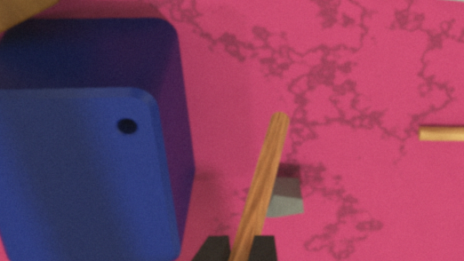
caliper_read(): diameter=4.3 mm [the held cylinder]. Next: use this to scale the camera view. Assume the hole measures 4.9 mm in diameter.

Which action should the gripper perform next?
Swing the held cylinder's tail end 8 degrees to the right and 3 degrees away from the viewer, pivoting on its tip. Move the held cylinder 35 mm to the left and 20 mm away from the viewer. Then slide it straight in.
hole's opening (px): [126, 127]
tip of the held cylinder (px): [280, 119]
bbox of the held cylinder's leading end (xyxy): [270, 111, 289, 127]
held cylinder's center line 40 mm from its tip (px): [248, 233]
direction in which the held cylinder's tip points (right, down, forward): [0.01, -0.48, 0.88]
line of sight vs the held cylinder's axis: 33 degrees
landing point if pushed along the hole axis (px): [281, 86]
